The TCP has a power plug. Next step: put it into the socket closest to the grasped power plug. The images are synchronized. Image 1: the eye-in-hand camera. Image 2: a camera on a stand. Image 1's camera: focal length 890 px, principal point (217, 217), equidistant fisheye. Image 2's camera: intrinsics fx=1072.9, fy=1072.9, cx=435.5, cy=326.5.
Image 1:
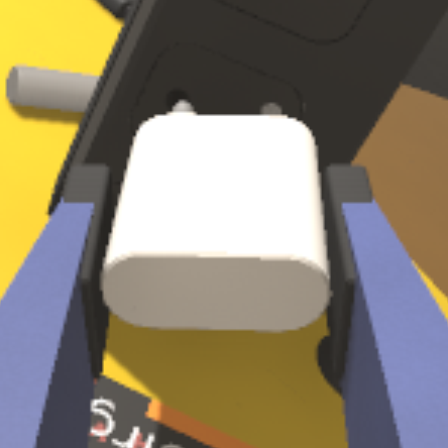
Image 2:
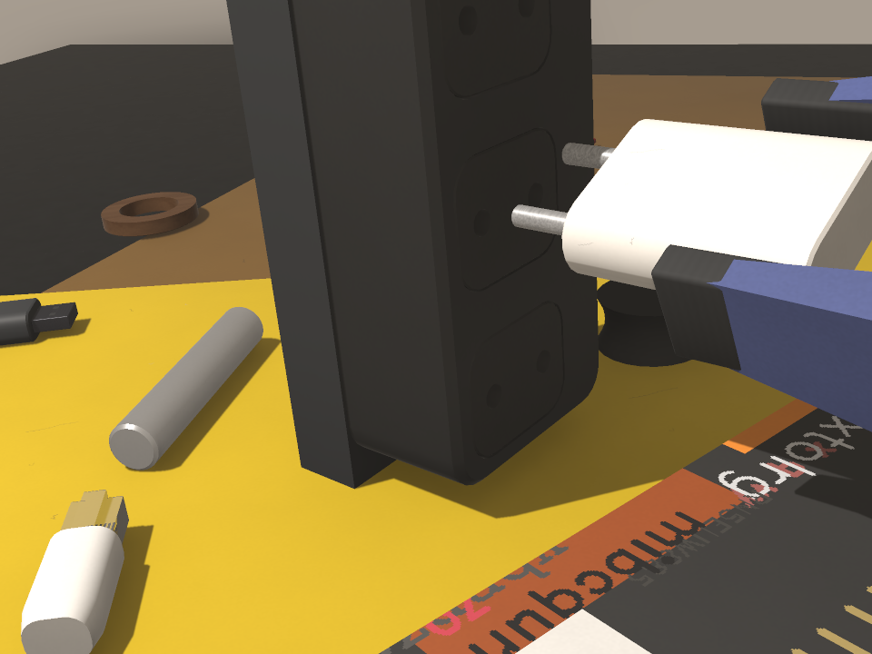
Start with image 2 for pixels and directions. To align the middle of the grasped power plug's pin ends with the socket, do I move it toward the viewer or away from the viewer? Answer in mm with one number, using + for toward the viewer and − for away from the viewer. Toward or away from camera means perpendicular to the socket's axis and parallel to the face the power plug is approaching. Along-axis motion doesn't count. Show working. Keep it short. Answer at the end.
Image 2: tip at (542, 183), socket at (509, 208)
Image 1: tip at (227, 110), socket at (216, 115)
Let g be the gap along the axis, d the offset away from image 2's camera, and s the offset downward in image 2
s ≈ -6.0 mm
In image 2 it looks 5.5 mm out along the axis: 0.82 g + 0.57 d + 0.01 s = 5.5
In image 1 it looks 2.4 mm across the axis (right is positive): 0.69 d - 0.72 s = 2.4
Solving: g = 8.7 mm, d = -2.8 mm
So: -2.8
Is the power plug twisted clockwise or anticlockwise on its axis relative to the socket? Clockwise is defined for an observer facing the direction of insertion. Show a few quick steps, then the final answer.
Across its tip, its midline runs from (510, 222) to (571, 146)
Matched to the socket, that would run from (505, 200) to (575, 168)
So it's rolled about 25° anticlockwise
So: Anticlockwise
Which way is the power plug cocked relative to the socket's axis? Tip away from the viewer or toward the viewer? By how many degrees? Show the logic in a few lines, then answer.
If it were straight, the power plug would be seen about 57° from end-on
It's seen about 54° from end-on
Its back end leans 57 - 54 = 3° toward the viewer, so its tip points away from the viewer
So: 3° away
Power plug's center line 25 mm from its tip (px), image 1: (223, 169)
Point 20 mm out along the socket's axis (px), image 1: (215, 162)
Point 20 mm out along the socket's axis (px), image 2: (592, 223)
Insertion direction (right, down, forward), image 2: [-0.77, -0.21, 0.60]
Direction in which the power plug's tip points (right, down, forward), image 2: [-0.74, -0.21, 0.64]
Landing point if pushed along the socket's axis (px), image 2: (506, 178)
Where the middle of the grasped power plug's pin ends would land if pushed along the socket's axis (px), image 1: (227, 91)
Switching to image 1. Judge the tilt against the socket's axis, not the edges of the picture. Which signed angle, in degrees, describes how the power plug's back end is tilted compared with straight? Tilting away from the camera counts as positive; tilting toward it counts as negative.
-2°
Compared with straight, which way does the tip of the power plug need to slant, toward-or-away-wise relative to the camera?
Toward the camera
